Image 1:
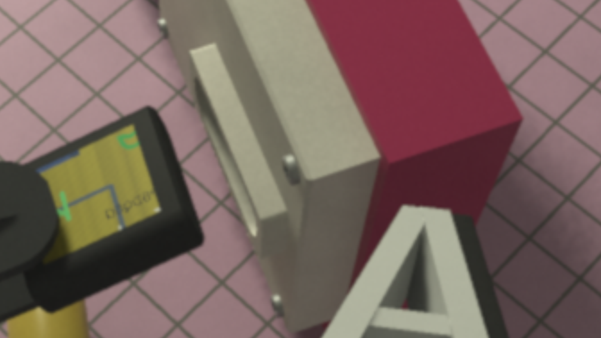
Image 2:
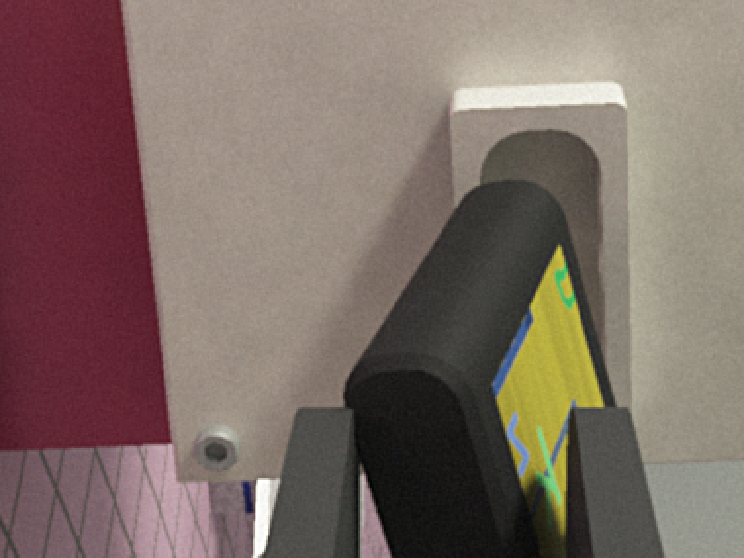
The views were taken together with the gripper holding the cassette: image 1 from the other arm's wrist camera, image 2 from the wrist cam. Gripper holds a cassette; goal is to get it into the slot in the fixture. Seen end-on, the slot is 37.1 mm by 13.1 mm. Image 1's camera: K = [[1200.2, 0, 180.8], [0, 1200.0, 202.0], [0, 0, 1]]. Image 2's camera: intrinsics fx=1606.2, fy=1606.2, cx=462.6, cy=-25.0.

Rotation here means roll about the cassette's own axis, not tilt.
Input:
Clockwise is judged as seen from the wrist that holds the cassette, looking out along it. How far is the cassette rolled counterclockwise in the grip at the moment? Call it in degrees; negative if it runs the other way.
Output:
15.5

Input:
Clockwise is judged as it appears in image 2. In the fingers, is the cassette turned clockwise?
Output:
no

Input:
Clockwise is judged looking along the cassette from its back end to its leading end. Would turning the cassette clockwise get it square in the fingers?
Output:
yes
